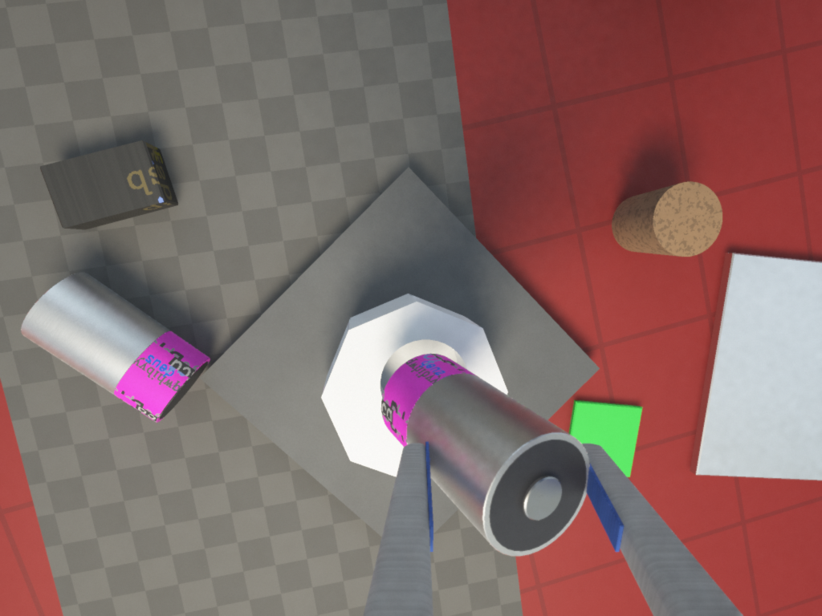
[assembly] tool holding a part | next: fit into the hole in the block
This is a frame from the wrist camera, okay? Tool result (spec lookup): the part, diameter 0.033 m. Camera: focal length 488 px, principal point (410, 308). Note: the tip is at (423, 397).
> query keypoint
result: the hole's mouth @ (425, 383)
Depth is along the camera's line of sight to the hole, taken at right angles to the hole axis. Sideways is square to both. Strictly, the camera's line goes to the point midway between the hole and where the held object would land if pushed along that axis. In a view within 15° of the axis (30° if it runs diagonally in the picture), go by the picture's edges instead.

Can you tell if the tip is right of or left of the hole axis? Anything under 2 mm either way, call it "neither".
left
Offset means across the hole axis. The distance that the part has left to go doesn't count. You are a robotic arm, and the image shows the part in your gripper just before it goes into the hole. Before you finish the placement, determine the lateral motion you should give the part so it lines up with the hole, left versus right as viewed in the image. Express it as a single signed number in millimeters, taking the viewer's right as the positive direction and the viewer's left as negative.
+2.5 mm
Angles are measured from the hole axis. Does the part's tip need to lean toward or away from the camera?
It needs to lean away from the camera.
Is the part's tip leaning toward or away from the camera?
It's leaning toward the camera.
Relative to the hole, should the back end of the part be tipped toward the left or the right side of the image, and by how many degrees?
Toward the left side, 15 degrees
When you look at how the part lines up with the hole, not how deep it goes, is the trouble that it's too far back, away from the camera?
No
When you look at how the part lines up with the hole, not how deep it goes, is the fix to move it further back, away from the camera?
Yes
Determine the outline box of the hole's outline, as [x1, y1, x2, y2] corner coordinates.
[380, 340, 468, 426]
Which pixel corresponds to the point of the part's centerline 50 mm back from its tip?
(512, 472)
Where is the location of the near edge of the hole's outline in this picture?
(406, 343)
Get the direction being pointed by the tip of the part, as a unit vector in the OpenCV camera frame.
[-0.44, -0.23, 0.87]
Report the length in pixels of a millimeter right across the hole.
2.6
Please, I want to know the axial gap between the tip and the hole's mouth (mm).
19.2 mm
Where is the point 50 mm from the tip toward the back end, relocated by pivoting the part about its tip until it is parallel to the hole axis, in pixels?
(449, 458)
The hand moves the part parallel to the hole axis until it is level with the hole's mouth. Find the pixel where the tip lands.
(417, 383)
